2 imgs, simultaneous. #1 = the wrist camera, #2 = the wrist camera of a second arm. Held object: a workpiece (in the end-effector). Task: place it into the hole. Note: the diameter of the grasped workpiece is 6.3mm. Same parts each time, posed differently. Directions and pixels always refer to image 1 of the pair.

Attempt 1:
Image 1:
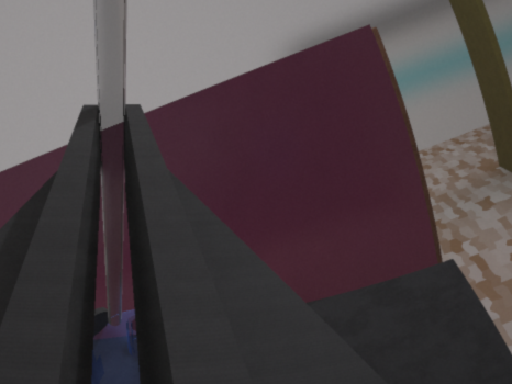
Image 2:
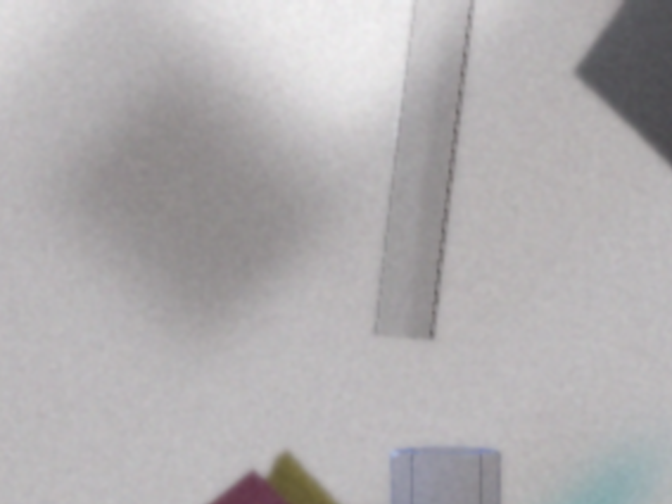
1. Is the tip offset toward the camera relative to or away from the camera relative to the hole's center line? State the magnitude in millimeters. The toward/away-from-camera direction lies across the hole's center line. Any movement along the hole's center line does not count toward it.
toward, 2.5 mm

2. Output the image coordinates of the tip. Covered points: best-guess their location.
(114, 320)

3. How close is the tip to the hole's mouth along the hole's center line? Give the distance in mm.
12.3 mm

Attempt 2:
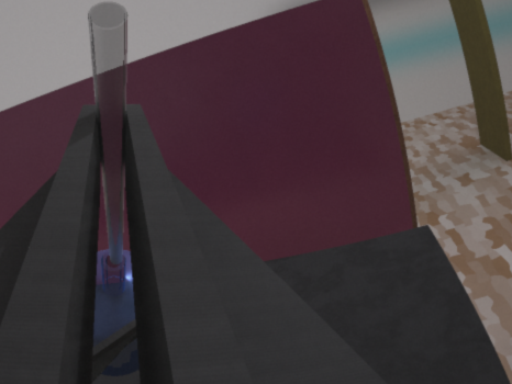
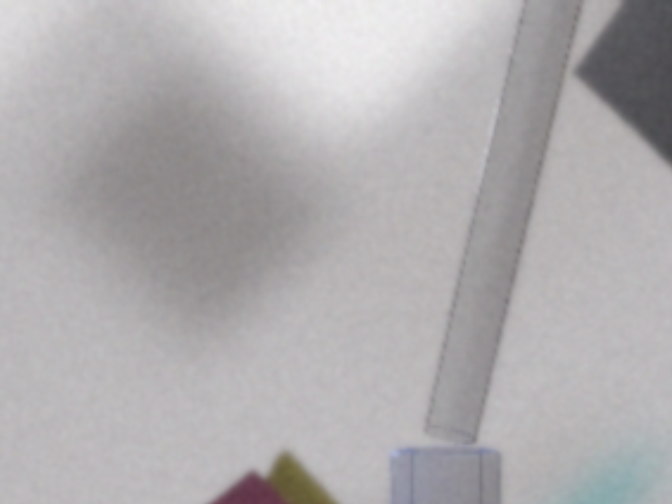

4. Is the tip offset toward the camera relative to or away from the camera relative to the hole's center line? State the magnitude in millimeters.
away, 0.4 mm

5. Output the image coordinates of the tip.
(116, 258)

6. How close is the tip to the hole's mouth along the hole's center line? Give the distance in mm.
1.6 mm

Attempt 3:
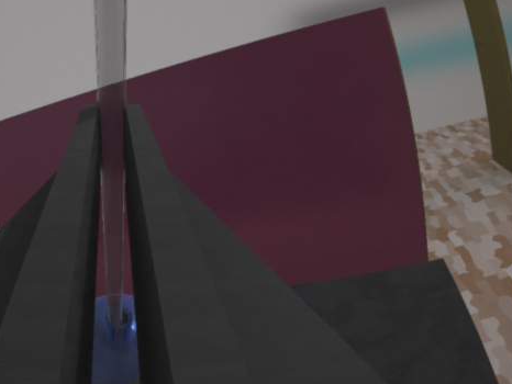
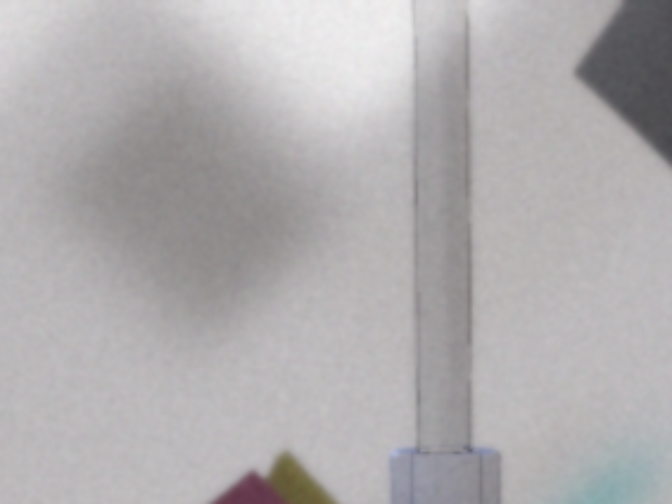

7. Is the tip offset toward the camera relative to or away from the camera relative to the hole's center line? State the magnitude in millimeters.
toward, 1.4 mm

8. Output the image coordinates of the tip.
(114, 320)

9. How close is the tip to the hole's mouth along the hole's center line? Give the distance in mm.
0.2 mm

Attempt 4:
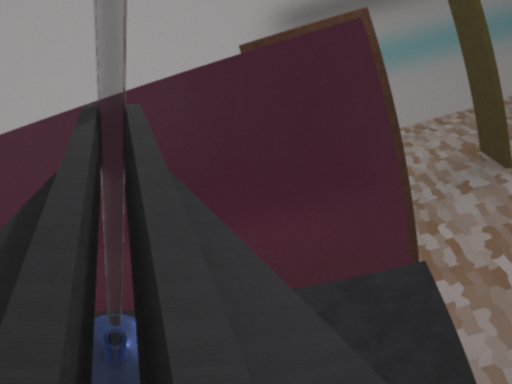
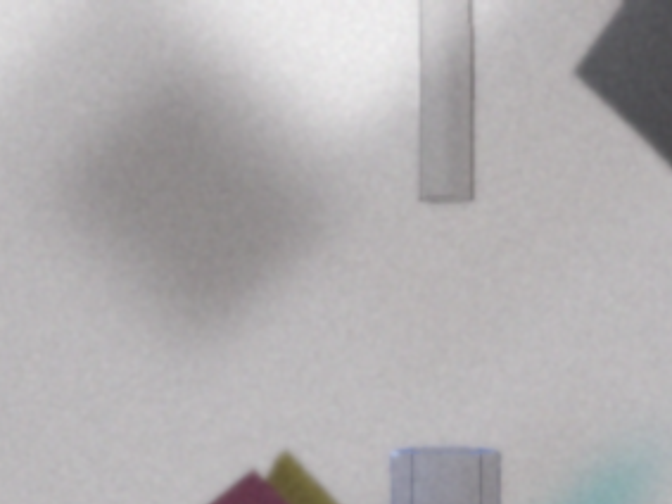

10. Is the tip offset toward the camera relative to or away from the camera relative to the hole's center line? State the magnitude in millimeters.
0.0 mm

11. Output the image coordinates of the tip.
(114, 320)

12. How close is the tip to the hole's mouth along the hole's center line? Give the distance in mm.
28.4 mm

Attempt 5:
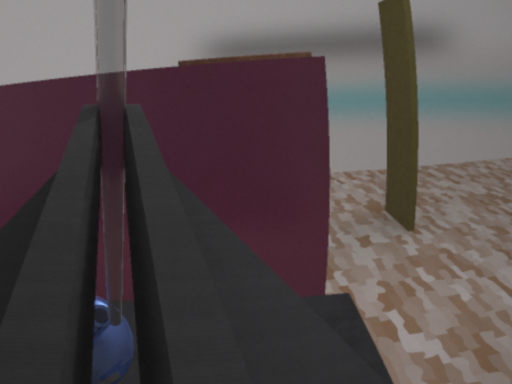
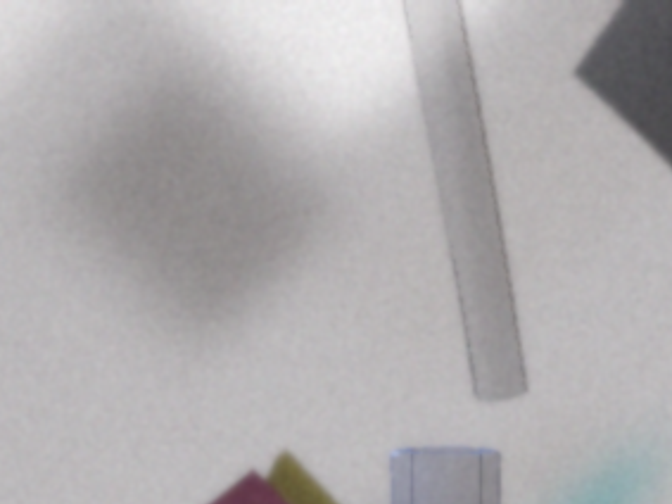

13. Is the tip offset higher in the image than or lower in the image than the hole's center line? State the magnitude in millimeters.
lower, 3.9 mm

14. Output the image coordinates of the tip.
(114, 320)

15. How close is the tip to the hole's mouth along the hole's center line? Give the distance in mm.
6.3 mm

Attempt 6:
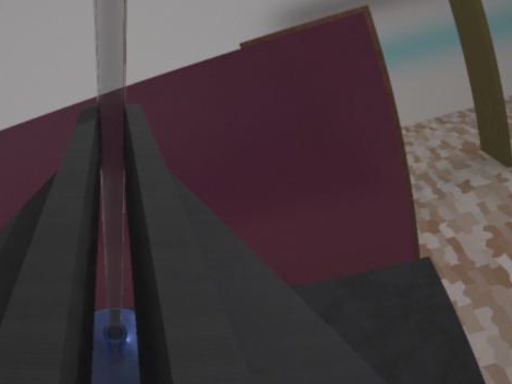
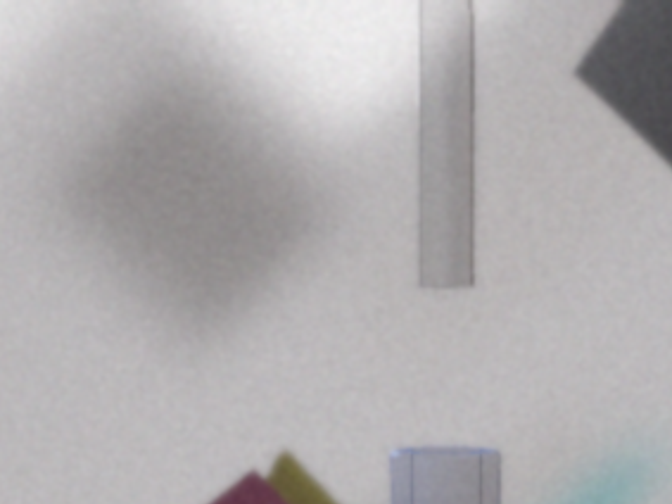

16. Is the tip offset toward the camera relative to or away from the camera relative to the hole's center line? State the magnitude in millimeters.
0.0 mm

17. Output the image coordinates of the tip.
(114, 320)

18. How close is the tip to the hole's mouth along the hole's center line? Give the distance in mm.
18.4 mm
